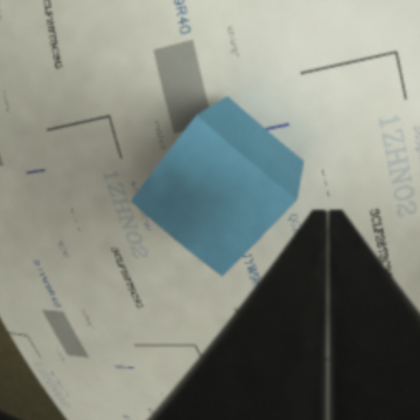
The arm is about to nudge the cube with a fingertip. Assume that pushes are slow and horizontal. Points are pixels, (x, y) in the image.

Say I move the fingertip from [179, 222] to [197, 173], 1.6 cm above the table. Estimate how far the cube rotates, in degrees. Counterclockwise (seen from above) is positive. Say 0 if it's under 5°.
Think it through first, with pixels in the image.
In the image, it goes mostly up.
The center of mass is at [223, 181]. Projected to the push's height, it's at [229, 172].
The push's line passes left of the center of mass.
Pushing up, left of the center of mass, turns it clockwise.
Answer: -25
